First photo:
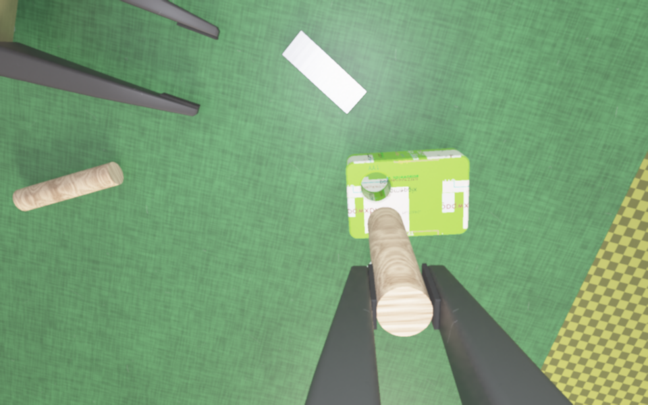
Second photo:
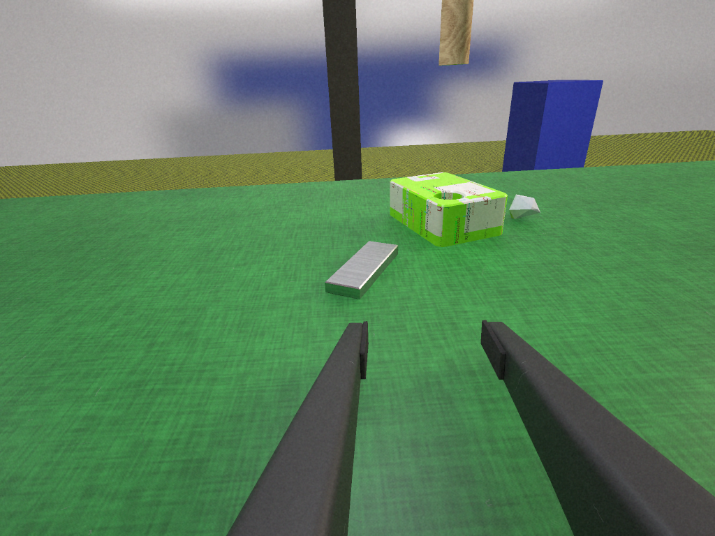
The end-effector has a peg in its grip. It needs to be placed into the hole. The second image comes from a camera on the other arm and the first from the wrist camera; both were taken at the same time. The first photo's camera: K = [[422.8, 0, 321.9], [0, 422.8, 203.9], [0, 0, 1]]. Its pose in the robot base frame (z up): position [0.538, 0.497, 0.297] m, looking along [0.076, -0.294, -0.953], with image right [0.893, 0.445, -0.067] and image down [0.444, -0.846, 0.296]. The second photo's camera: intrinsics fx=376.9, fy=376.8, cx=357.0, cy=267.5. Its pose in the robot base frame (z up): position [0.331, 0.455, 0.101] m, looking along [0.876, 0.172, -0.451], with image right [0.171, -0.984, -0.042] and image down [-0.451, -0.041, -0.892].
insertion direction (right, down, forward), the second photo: [0.04, 0.89, 0.45]
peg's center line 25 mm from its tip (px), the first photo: (389,243)
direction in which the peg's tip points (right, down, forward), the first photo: [0.07, -0.30, 0.95]
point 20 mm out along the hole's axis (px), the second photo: (450,164)
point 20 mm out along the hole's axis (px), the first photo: (377,195)
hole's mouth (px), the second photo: (448,194)
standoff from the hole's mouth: 77 mm
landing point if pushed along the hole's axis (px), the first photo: (376,183)
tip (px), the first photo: (384,223)
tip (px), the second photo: (453,64)
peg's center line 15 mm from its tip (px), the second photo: (455,34)
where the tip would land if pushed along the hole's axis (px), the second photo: (445,195)
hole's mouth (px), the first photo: (376,187)
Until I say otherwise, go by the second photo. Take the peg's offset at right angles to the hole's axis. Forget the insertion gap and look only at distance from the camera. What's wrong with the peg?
Too close to the camera.
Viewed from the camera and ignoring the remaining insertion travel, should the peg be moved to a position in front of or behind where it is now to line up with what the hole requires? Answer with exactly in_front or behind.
behind
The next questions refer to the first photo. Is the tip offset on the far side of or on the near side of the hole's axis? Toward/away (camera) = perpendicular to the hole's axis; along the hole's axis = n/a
near side
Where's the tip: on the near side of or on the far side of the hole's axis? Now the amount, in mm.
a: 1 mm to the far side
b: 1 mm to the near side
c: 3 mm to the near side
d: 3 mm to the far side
c
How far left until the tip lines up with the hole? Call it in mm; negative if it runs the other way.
1
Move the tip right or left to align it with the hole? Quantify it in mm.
1 mm left
